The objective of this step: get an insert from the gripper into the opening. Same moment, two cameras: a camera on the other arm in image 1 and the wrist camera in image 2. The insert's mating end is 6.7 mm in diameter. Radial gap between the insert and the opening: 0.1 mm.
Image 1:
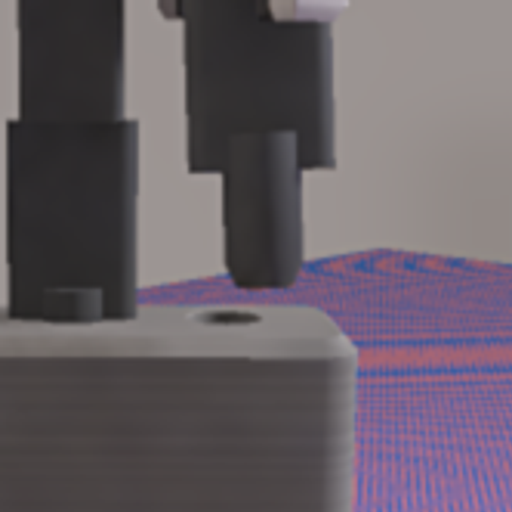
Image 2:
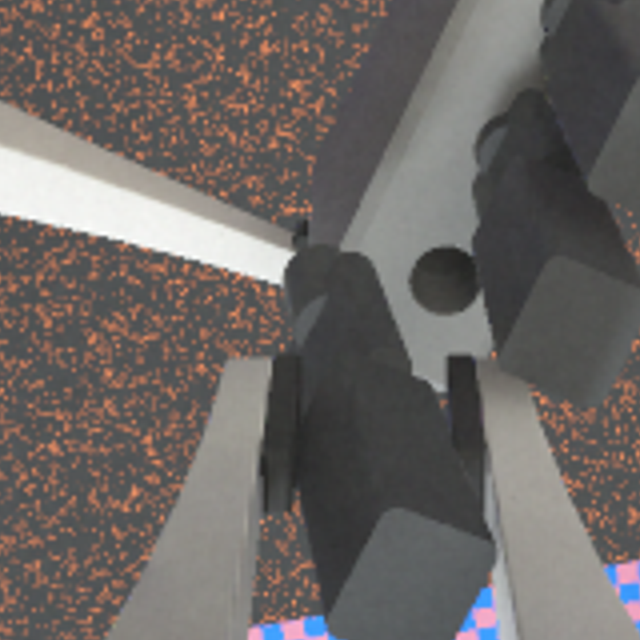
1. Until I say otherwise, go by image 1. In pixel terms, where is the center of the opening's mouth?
[223, 317]

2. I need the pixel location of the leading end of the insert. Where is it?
[264, 287]

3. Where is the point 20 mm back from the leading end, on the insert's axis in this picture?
[257, 47]

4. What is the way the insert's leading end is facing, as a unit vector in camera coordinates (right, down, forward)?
[0.04, 1.00, 0.05]

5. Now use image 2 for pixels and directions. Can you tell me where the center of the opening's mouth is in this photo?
[446, 280]

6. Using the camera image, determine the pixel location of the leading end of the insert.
[316, 270]

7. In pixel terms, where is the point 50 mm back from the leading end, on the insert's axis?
[412, 588]

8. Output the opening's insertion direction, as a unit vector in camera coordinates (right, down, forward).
[-0.05, -0.19, 0.98]

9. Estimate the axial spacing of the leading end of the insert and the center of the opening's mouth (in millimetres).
5.1 mm

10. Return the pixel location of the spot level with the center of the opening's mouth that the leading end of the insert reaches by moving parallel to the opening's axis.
[316, 249]

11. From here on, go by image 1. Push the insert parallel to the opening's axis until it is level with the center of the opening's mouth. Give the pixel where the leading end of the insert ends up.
[263, 346]

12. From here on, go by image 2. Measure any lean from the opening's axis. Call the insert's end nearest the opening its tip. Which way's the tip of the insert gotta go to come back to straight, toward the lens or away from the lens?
Away

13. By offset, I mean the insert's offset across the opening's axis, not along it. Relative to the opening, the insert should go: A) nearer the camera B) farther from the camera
B

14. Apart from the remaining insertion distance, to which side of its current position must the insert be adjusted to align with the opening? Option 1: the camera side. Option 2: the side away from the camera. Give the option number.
2

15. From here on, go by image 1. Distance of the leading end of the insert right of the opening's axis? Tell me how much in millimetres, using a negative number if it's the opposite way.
+3.5
